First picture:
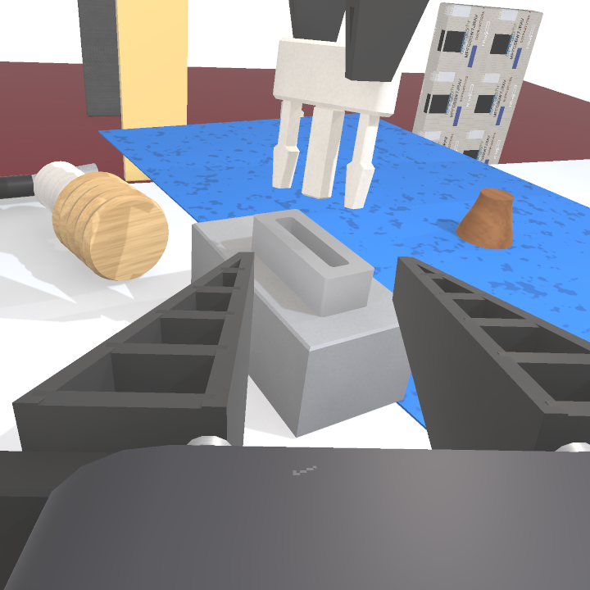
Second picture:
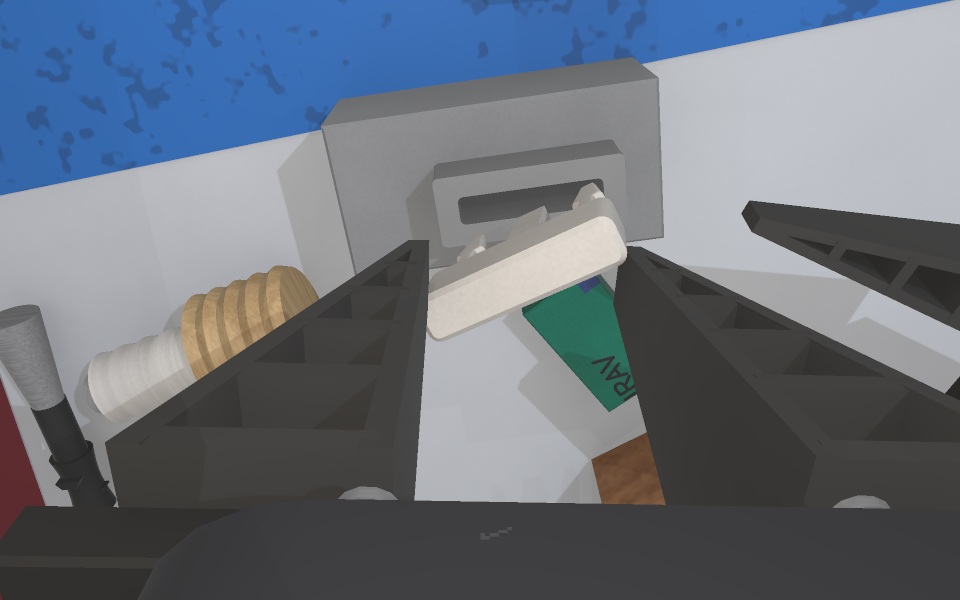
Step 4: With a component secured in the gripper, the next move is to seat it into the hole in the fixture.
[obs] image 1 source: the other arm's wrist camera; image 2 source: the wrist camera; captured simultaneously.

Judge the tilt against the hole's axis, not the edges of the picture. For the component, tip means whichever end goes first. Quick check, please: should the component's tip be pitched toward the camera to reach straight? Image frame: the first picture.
No
